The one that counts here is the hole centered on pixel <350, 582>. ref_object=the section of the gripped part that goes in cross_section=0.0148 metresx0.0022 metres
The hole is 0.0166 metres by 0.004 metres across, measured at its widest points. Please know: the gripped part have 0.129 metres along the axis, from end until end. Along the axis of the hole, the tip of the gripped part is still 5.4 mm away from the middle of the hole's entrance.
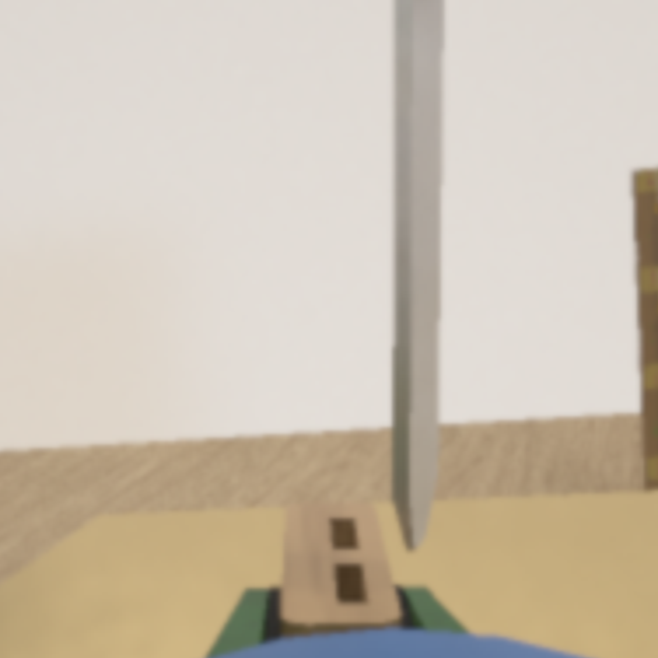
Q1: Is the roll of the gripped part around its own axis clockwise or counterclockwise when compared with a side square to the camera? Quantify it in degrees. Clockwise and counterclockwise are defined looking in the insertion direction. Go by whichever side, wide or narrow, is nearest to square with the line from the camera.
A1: clockwise, 14.5°

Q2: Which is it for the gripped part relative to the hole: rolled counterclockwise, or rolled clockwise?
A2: clockwise

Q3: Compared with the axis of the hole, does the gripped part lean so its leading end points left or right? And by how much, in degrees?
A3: right, 0.5°

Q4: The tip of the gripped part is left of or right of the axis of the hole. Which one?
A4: right

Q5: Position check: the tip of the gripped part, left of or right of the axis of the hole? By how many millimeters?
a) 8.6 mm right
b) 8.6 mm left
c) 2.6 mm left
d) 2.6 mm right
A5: a

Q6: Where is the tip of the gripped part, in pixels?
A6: (415, 544)

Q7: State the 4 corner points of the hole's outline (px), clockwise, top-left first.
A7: (333, 563), (362, 563), (369, 604), (337, 604)

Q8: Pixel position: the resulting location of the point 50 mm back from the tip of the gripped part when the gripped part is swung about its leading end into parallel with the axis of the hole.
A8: (422, 147)

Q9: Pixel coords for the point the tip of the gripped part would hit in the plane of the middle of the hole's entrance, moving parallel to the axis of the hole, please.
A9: (415, 582)
